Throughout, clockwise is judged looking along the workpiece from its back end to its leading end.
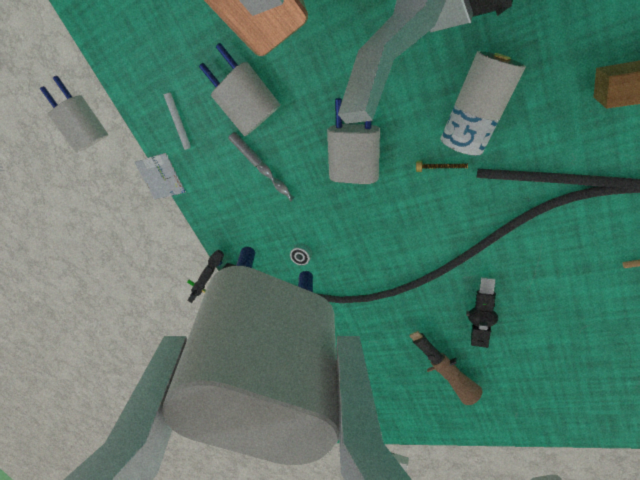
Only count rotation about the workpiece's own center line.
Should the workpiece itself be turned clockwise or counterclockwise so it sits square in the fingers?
Counterclockwise
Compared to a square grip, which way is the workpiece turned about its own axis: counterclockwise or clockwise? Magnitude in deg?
28 deg clockwise
